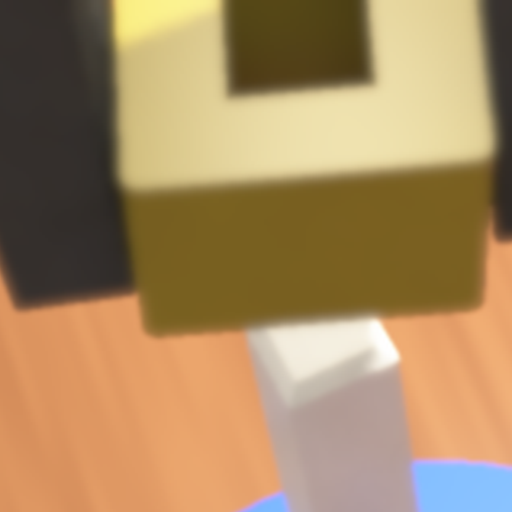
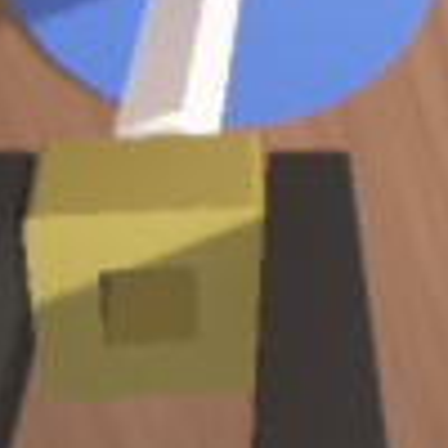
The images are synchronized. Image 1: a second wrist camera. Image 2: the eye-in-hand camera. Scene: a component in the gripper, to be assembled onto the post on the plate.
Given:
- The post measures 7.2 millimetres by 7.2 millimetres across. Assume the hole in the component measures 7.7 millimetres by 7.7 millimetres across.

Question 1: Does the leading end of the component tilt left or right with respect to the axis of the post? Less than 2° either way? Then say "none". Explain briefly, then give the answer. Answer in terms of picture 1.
Leading end at (304, 198)
10 mm back along its center line: (297, 49)
If it were straight, that would be at (278, 56)
The difference has a component of 20.6 px right
At about 19.41 px/mm, that's 20.6 / 19.41 = 1.1 mm
Its rear end leans asin(1.1 / 10) = 6° that way, so its leading end points left
=> left
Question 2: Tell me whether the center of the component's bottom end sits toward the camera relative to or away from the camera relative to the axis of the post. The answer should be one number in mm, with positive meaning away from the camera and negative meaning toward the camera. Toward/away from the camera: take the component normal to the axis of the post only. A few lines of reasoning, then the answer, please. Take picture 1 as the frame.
Picture 1: leading end at (304, 198), post at (318, 332)
Picture 2: leading end at (153, 222), post at (161, 156)
Let g be the gap along the axis, d the offset away from picture 1's camera, and s the offset to the right in picture 1
s ≈ 0.6 mm
In picture 1 it looks 7.1 mm out along the axis: 0.66 g + 0.75 d = 7.1
In picture 2 it looks 5.7 mm out along the axis: 0.61 g - 0.76 d - 0.23 s = 5.7
Solving: g = 10.2 mm, d = 0.5 mm
=> +0.5
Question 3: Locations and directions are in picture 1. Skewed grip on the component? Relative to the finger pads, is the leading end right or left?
left
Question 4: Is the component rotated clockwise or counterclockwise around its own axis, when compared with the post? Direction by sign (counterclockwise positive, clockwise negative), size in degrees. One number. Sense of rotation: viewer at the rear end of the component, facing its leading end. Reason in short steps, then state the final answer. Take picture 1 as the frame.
Across its leading end, its midline runs from (138, 212) to (471, 183)
Matched to the post, that would run from (150, 255) to (456, 141)
So it's rolled about 20° clockwise
=> -20
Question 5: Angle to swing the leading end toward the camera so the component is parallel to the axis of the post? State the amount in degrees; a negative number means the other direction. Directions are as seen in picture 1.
-1
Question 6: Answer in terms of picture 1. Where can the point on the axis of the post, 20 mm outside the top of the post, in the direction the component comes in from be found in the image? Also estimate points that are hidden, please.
(268, 69)
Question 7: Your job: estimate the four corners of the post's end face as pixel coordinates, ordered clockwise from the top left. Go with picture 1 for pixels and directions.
(261, 320), (340, 283), (375, 344), (295, 381)
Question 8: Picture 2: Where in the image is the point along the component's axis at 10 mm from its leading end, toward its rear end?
(149, 300)
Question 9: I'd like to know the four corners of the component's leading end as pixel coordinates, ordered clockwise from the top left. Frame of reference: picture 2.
(37, 138), (257, 128), (261, 301), (53, 312)
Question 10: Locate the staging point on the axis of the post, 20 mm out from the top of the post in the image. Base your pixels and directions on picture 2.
(130, 306)
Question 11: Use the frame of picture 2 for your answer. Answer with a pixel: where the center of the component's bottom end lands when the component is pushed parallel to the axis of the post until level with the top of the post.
(167, 152)
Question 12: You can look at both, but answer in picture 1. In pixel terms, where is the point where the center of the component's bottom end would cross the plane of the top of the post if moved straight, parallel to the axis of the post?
(327, 323)
